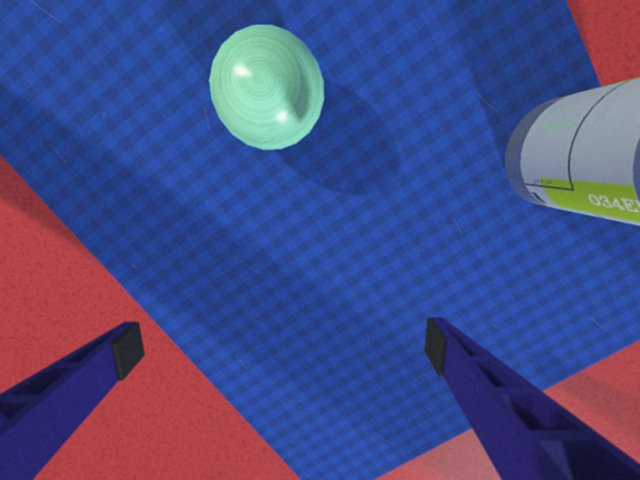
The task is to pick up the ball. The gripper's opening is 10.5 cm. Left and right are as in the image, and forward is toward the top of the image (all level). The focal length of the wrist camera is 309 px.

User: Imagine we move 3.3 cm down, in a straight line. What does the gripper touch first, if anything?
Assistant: Nothing

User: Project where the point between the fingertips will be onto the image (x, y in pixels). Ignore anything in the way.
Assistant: [291, 298]

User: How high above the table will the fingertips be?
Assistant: 5.8 cm

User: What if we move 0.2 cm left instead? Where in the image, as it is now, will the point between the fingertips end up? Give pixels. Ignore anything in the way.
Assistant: [277, 336]

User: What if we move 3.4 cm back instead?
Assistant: [287, 411]

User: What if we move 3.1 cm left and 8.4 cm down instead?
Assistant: [249, 262]

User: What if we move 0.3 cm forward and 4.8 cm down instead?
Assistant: [293, 279]

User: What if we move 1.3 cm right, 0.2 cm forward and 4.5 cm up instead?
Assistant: [321, 437]

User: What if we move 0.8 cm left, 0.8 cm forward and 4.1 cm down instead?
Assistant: [275, 275]

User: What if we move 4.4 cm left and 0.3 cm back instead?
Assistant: [166, 343]
